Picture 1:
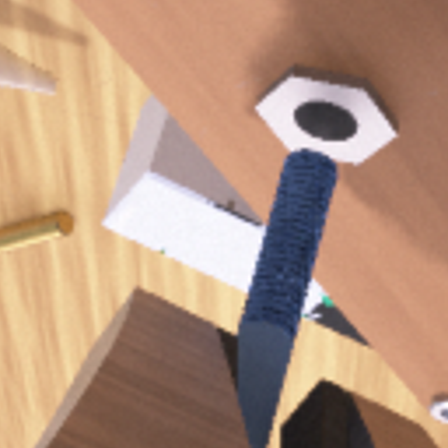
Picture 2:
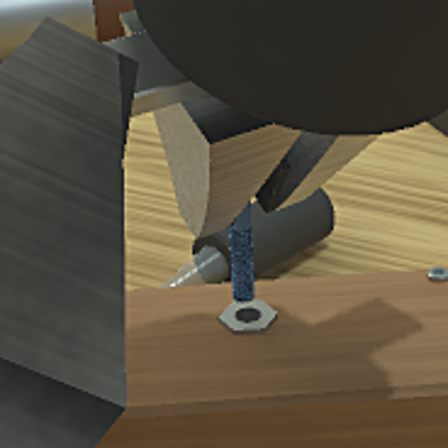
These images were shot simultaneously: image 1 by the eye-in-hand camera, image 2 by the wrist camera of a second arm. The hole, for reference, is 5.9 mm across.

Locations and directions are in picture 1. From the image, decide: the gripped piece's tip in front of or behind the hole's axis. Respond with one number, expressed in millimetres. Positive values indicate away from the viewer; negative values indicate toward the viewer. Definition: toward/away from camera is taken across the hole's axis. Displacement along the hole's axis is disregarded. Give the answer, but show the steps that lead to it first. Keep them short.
Picture 1: leading end at [312, 164], hole at [325, 121]
Picture 2: leading end at [243, 297], hole at [248, 314]
Let g be the gap along the axis, d the offset away from picture 1's camera, and s the offset to the right in picture 1
s ≈ -0.2 mm
In picture 1 it looks 3.9 mm out along the axis: 0.82 g + 0.57 d = 3.9
In picture 2 it looks -0.7 mm across the axis (right is positive): -0.81 d - 0.59 s = -0.7
Solving: g = 4.1 mm, d = 1.0 mm
Answer: 1.0
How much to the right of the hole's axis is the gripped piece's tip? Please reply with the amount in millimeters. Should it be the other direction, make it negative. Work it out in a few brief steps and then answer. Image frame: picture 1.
Leading end at [312, 164], hole at [325, 121]
Gap along the axis ≈ 4.1 mm
Pushed straight in, it lands at [322, 127]
Its miss has a component of 1.8 px to the left
Scale that way ≈ 11.25 px/mm
Offset = 1.8 / 11.25 = 0.2 mm
Answer: -0.2
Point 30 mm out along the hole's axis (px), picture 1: [245, 422]
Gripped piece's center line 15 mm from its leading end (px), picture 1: [273, 310]
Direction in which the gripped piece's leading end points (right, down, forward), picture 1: [0.23, -0.82, 0.52]
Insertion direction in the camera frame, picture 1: [0.23, -0.82, 0.52]
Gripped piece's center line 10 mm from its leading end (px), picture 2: [241, 256]
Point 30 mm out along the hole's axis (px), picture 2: [242, 191]
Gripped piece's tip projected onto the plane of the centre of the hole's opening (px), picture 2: [244, 313]
